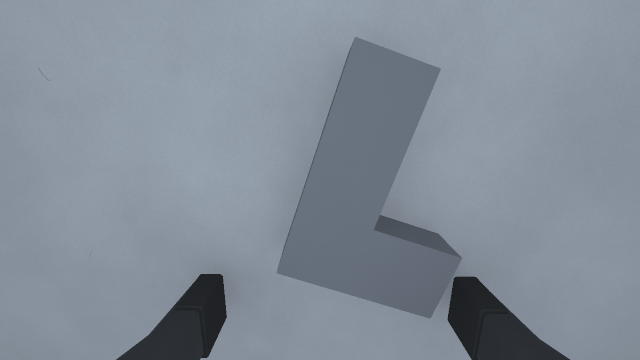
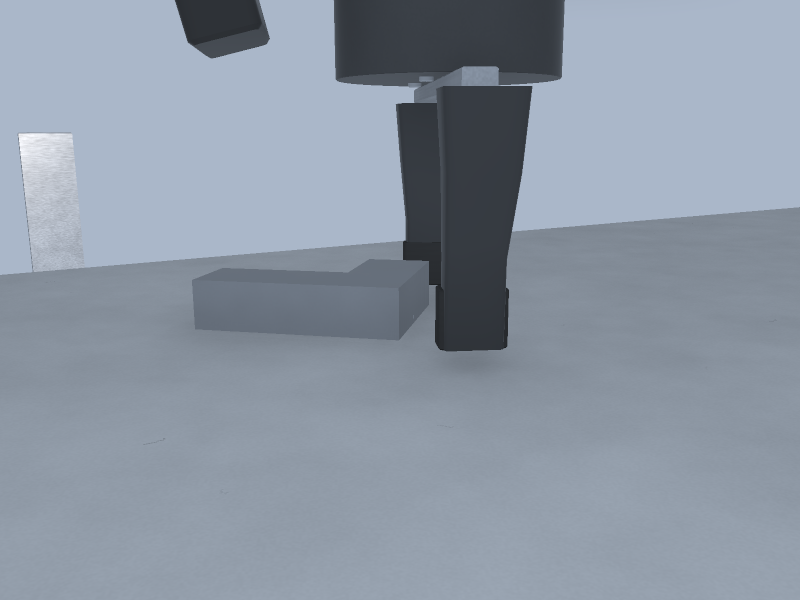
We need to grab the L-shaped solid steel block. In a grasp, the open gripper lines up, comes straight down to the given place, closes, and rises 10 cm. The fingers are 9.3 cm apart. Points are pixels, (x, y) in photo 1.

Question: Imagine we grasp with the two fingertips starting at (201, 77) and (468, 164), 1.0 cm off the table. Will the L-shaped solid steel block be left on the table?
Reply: No
